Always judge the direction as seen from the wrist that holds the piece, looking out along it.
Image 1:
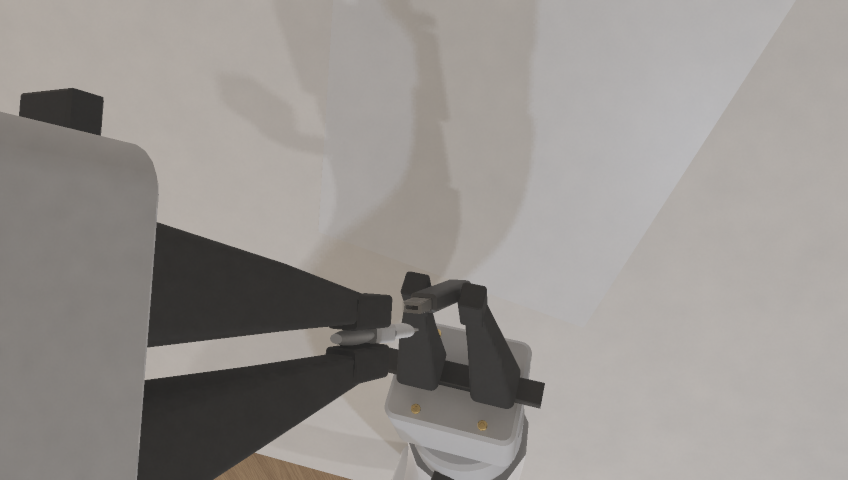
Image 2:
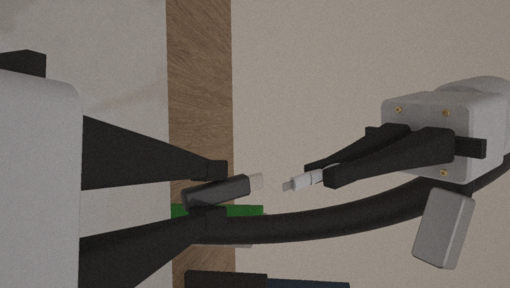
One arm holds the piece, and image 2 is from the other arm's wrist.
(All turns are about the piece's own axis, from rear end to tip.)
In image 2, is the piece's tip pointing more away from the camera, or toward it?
Toward
